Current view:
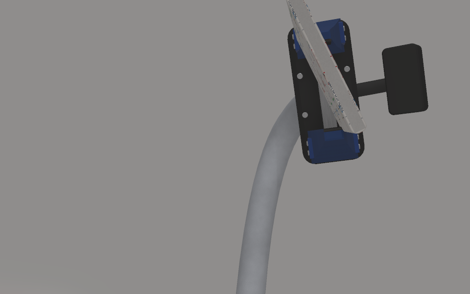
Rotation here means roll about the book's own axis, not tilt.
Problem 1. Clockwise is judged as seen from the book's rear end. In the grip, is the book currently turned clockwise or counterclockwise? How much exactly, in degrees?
Clockwise, 18°
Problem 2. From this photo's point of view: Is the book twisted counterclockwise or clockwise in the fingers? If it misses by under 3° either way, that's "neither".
Counterclockwise
